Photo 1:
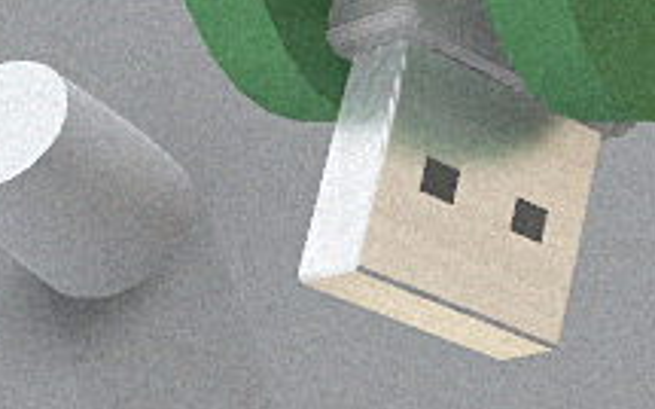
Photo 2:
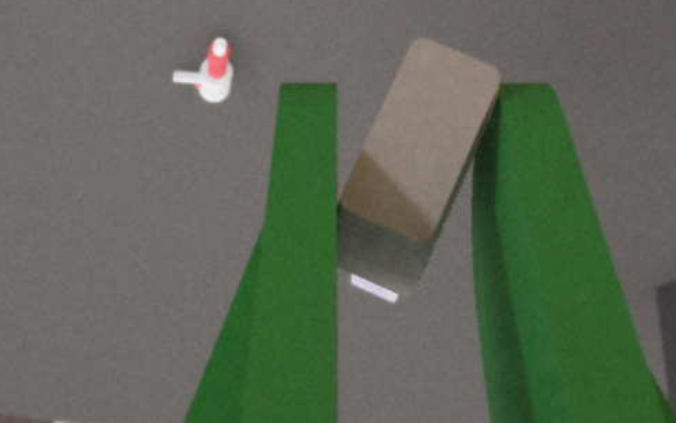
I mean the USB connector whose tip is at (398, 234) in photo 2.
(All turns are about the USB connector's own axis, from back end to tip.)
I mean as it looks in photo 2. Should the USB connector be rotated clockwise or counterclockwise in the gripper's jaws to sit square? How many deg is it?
Counterclockwise, 24°
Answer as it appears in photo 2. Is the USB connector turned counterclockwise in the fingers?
No
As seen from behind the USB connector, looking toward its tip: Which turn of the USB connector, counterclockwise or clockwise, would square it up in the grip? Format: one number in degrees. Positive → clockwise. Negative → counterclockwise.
-24
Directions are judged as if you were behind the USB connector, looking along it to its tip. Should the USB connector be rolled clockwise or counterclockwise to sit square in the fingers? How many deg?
Counterclockwise, 24°
